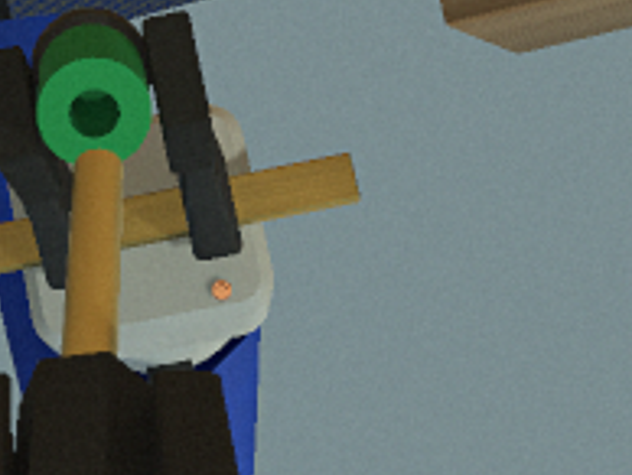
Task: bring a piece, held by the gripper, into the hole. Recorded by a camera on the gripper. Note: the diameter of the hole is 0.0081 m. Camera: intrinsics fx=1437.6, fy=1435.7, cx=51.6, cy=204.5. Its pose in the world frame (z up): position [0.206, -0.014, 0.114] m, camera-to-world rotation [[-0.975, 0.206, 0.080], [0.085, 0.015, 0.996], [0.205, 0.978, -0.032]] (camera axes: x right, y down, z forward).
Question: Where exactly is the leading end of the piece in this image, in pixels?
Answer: [98, 168]
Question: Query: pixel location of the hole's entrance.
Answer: [94, 113]
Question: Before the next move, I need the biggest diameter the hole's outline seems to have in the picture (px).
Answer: 51 px
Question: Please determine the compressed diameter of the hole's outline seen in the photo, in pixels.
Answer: 49 px
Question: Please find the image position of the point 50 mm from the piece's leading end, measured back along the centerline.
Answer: [86, 417]
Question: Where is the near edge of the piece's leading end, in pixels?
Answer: [96, 148]
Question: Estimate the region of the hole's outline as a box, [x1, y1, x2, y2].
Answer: [69, 89, 119, 137]
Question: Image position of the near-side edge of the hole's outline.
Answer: [92, 89]
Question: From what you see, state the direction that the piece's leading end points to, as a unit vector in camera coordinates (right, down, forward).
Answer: [0.06, -0.62, 0.78]
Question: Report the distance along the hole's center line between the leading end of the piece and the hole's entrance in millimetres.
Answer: 15.8 mm
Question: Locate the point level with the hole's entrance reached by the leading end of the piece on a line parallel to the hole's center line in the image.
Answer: [95, 136]
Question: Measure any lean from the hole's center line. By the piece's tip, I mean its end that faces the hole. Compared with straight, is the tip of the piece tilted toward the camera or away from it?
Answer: The tip is tilted 18° toward the camera.
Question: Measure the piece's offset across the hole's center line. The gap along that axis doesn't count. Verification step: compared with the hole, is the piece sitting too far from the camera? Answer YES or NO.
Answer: YES
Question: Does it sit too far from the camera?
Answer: Yes.
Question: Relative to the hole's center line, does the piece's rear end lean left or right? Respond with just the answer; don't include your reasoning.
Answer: left
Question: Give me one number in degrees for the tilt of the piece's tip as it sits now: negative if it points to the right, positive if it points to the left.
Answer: -5°
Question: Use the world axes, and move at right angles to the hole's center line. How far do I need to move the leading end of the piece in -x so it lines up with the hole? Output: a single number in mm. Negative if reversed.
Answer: +0.6
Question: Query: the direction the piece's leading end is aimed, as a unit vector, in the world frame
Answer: [-0.12, 0.77, -0.62]
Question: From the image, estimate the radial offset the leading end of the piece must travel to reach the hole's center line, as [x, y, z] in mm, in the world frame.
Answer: [-0.6, -1.4, -3.5]
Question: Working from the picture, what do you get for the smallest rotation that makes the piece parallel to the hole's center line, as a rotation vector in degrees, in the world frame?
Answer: [17, -3, -7]
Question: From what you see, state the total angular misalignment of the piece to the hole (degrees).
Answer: 19°
